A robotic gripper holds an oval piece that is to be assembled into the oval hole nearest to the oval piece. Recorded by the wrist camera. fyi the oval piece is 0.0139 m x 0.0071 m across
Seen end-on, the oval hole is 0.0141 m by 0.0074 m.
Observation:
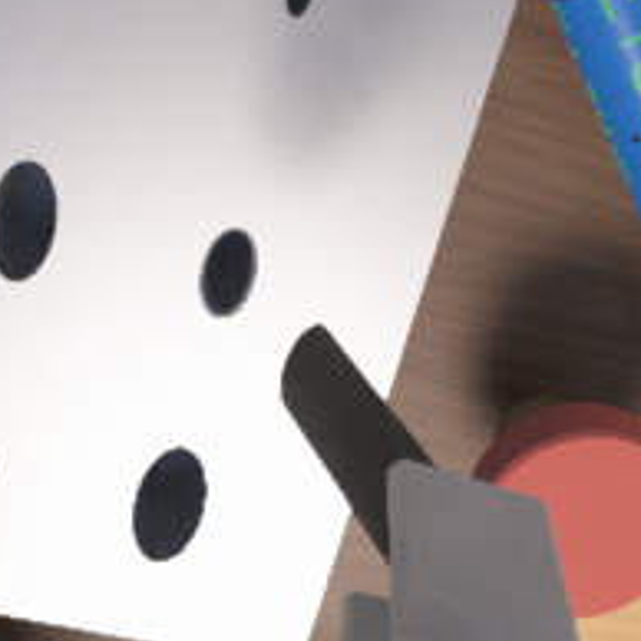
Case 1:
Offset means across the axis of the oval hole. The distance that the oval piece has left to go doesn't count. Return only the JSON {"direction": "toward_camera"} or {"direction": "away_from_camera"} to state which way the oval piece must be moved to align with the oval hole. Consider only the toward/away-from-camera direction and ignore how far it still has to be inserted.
{"direction": "toward_camera"}
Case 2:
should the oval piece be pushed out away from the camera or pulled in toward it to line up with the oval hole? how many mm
pulled in toward the camera, 2.3 mm
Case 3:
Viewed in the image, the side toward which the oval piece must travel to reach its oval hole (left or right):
Left
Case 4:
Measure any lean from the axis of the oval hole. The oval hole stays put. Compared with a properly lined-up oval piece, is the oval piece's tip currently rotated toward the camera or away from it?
The tip is rotated 6° toward the camera.
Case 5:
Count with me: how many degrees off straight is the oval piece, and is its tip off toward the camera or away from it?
6 degrees, toward the camera.
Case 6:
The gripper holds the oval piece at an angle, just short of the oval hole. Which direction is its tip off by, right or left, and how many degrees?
Left, 17 degrees
